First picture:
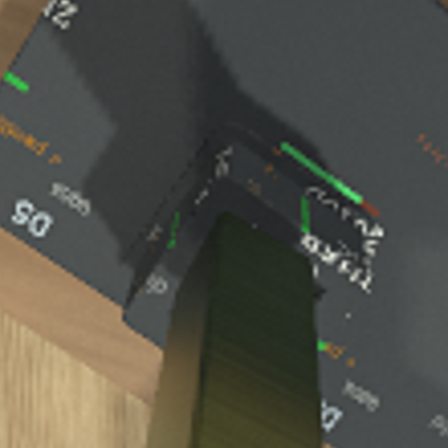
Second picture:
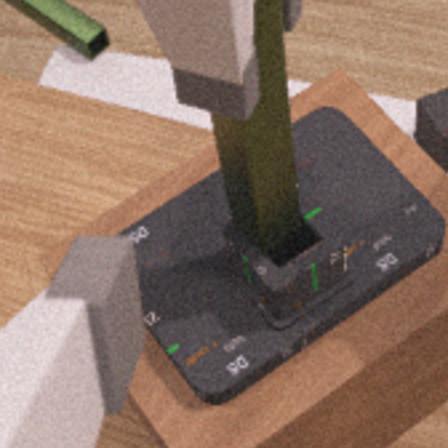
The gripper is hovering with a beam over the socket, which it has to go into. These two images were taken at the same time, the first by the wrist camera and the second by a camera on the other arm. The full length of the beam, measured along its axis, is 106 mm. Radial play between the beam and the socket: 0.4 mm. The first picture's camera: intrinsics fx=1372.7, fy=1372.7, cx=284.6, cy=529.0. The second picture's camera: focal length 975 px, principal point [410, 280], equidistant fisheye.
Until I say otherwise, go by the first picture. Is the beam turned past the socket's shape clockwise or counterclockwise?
counterclockwise

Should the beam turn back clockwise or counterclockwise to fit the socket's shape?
clockwise

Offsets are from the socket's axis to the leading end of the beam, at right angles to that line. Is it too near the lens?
Yes

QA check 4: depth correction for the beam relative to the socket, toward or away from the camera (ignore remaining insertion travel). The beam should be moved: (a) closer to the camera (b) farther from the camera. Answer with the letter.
b

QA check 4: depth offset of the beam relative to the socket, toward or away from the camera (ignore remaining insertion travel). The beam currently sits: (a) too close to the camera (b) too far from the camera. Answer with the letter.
a

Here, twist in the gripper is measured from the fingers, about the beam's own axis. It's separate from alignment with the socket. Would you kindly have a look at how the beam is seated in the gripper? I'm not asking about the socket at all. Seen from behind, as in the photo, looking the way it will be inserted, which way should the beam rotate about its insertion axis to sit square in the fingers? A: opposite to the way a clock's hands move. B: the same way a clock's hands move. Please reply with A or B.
A
